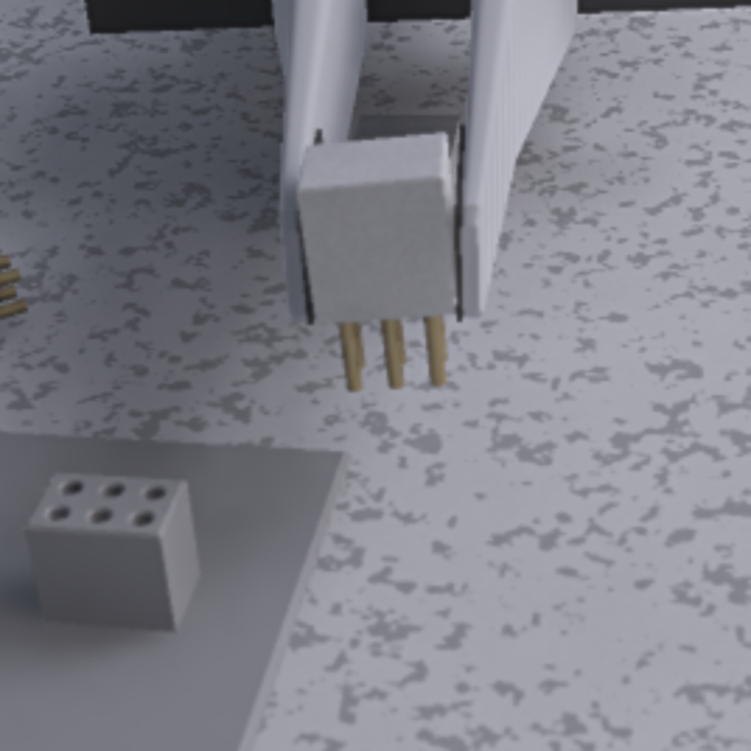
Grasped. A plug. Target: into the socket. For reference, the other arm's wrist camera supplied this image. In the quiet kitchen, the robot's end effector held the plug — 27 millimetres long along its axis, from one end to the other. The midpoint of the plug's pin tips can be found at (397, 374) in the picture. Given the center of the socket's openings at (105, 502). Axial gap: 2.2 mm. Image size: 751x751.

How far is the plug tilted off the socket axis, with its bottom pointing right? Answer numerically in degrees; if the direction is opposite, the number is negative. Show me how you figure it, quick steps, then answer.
Bottom at (397, 374)
20 mm back along its center line: (379, 222)
If it were straight, that would be at (390, 220)
The difference has a component of 10.8 px left
At about 8.73 px/mm, that's 10.8 / 8.73 = 1.2 mm
Its back end leans asin(1.2 / 20) = 3° that way, so its bottom points right
Final answer: +3
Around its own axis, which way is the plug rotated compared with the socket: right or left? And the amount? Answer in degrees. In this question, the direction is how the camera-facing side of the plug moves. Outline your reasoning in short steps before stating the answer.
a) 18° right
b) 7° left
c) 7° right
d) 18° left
Across its bottom, its midline runs from (350, 377) to (444, 370)
Matched to the socket, that would run from (351, 374) to (444, 373)
So it's rolled about 7° right
Final answer: c
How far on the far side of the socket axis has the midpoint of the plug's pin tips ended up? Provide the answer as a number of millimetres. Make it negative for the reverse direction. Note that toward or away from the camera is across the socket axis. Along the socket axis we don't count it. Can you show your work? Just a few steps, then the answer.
Bottom at (397, 374), socket at (105, 502)
Gap along the axis ≈ 2.2 mm
Pushed straight in, it lands at (398, 389)
Its miss has a component of 79.5 px away from the camera
Scale that way ≈ 4.63 px/mm
Offset = 79.5 / 4.63 = 17.2 mm
Final answer: +17.2
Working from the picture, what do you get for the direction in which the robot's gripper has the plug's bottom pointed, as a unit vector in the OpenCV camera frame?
[0.14, 0.71, 0.69]
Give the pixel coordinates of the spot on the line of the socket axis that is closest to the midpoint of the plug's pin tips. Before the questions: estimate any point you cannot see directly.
(102, 486)
